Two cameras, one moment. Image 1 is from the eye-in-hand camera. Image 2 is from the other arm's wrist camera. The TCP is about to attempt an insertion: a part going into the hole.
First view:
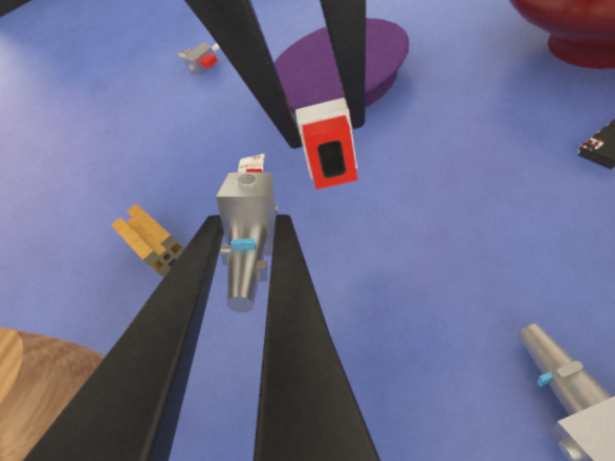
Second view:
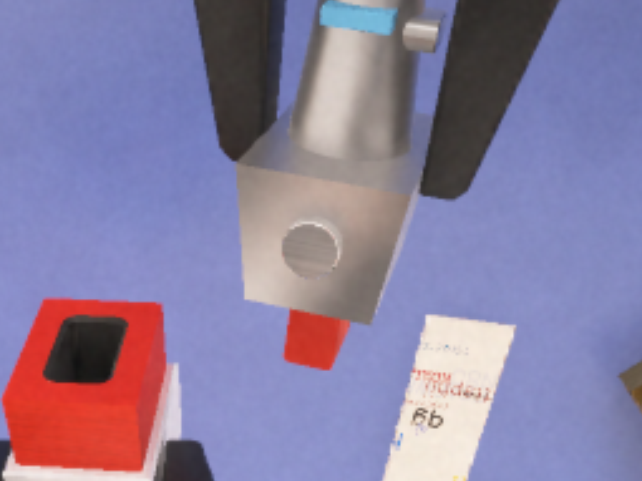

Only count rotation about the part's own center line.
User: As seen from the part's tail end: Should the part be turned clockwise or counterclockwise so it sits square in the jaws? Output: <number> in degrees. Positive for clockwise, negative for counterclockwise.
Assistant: 0

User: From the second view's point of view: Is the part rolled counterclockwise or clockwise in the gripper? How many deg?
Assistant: 0 degrees
